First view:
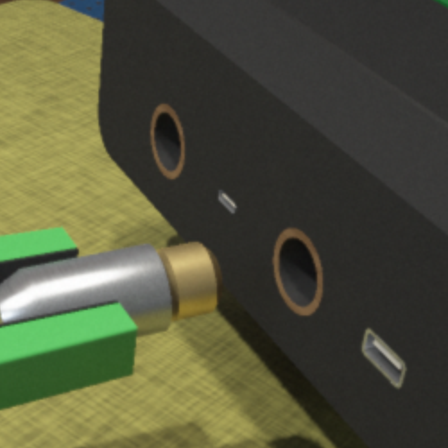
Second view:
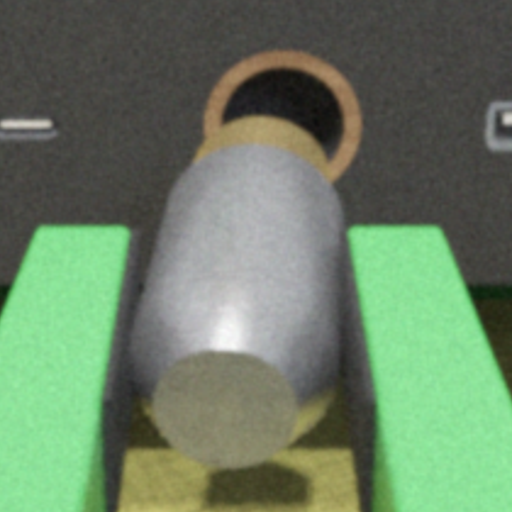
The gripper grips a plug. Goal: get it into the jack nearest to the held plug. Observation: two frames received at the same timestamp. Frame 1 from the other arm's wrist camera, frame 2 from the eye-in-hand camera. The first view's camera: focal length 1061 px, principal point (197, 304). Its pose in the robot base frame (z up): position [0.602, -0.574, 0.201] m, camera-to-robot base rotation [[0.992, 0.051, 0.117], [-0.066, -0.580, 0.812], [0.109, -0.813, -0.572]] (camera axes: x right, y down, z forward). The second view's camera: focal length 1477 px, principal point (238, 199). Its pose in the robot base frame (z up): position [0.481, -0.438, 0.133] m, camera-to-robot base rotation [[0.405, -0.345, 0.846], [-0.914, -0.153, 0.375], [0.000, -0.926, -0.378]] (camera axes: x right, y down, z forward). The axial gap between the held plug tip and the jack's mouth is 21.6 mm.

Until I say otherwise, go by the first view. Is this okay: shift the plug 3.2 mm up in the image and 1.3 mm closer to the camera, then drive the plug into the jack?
Not yet. That move goes the wrong way. Swing the plug's tail end 7° closer to the camera, pivoting on its tip. Move the plug 3.2 mm down in the image and 1.3 mm closer to the camera. Then slide it straight in.
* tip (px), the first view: (212, 275)
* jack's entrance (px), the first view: (297, 272)
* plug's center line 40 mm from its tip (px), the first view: (42, 311)
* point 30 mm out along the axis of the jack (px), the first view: (185, 295)
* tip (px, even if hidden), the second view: (262, 172)
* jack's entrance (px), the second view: (282, 126)
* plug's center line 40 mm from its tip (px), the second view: (234, 351)
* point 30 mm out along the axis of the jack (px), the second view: (289, 212)
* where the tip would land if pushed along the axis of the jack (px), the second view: (260, 114)
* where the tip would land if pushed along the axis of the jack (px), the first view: (292, 259)
